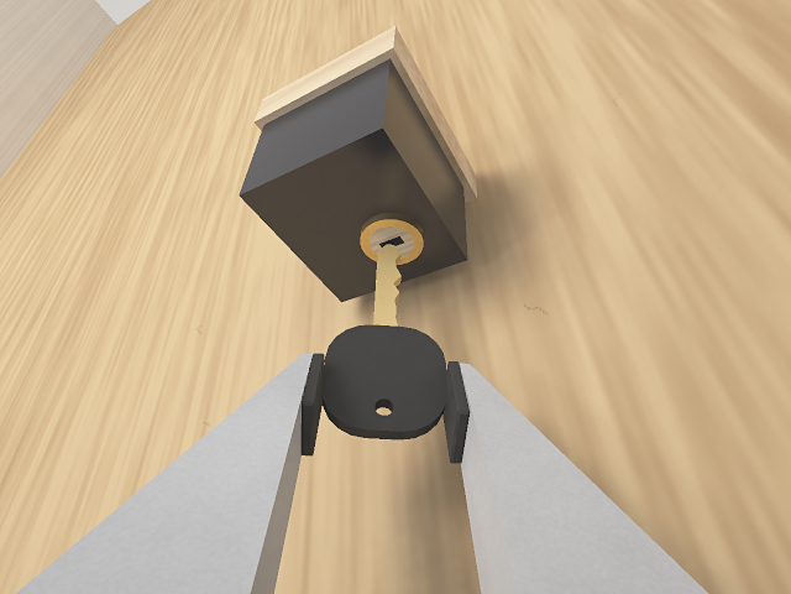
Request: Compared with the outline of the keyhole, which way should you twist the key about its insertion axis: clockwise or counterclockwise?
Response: Twist it counterclockwise.
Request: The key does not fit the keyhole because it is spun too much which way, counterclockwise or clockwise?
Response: clockwise
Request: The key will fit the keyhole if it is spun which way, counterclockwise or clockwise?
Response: counterclockwise
